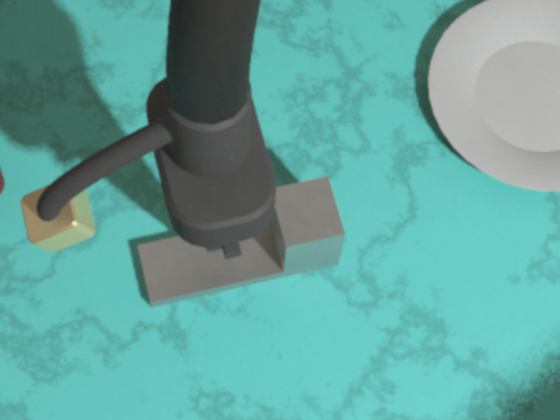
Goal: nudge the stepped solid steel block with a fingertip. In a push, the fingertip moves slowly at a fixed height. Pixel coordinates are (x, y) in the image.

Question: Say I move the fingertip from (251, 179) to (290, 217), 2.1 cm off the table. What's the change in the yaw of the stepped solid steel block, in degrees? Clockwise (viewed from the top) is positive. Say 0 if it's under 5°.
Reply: 15
